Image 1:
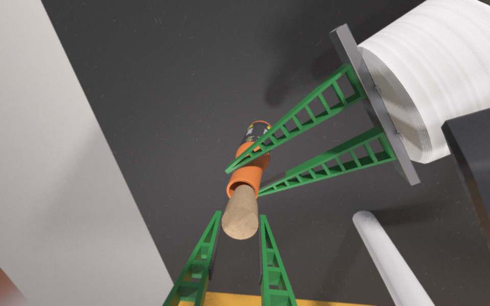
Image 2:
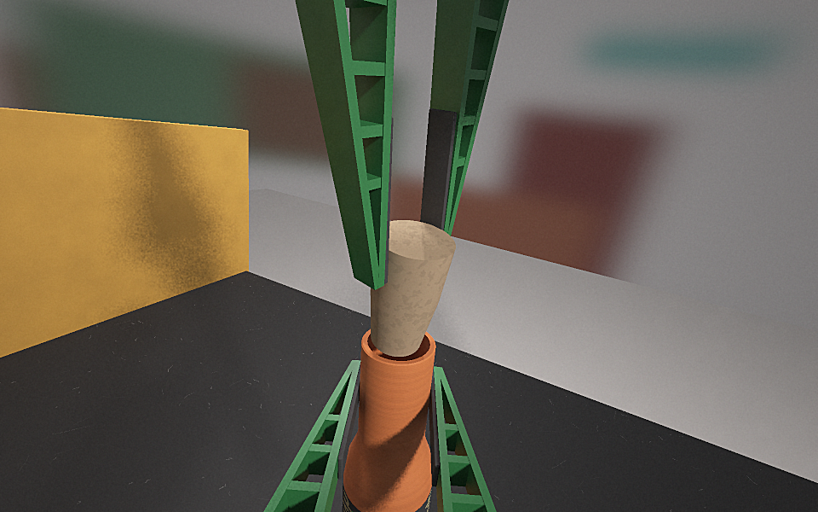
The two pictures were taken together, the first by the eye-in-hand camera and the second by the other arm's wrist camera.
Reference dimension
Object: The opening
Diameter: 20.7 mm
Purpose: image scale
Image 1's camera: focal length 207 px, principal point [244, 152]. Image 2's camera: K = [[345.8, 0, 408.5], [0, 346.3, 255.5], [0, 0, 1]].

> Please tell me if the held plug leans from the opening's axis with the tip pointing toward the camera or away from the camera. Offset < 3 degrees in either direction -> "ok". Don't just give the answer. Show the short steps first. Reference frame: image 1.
If it were straight, the held plug would be seen about 39° from end-on
It's seen about 27° from end-on
Its tail end leans 39 - 27 = 12° toward the camera, so its tip points away from the camera
Answer: away

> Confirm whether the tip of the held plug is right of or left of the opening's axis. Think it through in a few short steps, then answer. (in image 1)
Tip at [244, 194], opening at [241, 192]
Gap along the axis ≈ 2.9 mm
Pushed straight in, it lands at [245, 192]
Its miss has a component of 3.0 px right
Scale that way ≈ 1.31 px/mm
Offset = 3.0 / 1.31 = 2.3 mm
Answer: right
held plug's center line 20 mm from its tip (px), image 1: [242, 208]
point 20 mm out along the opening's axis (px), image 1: [236, 210]
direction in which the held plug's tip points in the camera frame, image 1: [0.07, -0.27, 0.96]
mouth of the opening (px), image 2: [398, 341]
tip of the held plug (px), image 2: [396, 337]
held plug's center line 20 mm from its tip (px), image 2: [406, 287]
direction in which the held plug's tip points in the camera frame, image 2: [-0.17, 0.85, 0.51]
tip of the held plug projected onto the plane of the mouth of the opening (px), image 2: [395, 345]

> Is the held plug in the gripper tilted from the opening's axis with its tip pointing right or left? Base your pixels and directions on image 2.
left

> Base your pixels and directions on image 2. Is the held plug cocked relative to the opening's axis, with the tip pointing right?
no

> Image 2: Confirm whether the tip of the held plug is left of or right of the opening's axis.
left

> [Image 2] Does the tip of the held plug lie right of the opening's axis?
no
